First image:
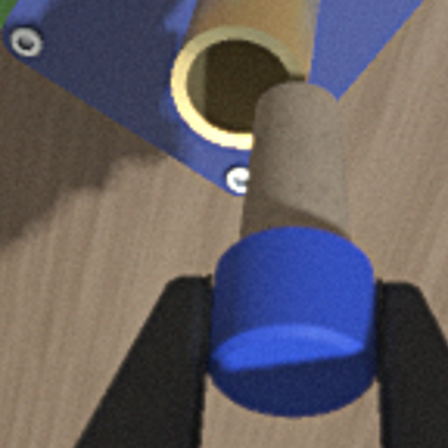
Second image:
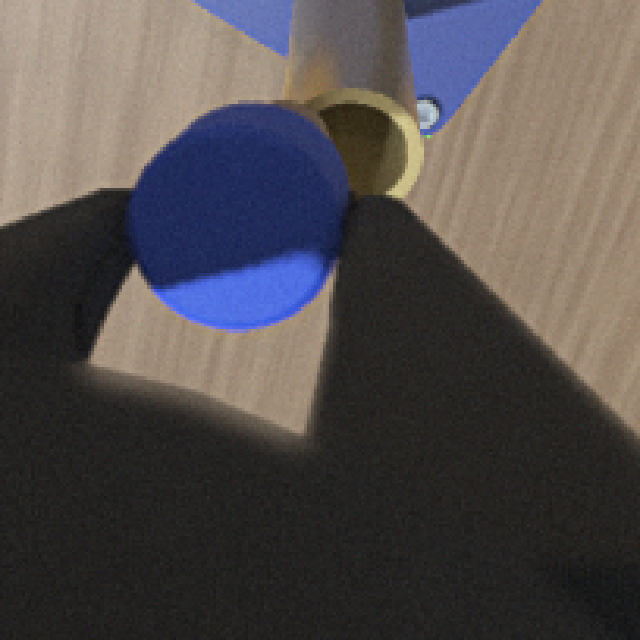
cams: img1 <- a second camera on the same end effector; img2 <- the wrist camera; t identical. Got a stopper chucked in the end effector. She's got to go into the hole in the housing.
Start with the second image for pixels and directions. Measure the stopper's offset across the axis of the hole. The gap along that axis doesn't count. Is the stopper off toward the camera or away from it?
toward
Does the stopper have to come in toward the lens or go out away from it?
out
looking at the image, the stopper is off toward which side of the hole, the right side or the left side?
the left side
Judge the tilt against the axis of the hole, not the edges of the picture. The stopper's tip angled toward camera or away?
away
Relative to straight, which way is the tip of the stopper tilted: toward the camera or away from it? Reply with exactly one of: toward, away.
away
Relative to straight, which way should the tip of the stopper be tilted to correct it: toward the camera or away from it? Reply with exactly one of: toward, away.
toward
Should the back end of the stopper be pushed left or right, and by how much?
Right, 4°
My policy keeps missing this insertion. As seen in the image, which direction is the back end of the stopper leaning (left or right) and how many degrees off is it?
Left, 4 degrees
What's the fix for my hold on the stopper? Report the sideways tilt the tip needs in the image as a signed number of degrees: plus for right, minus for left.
-4°
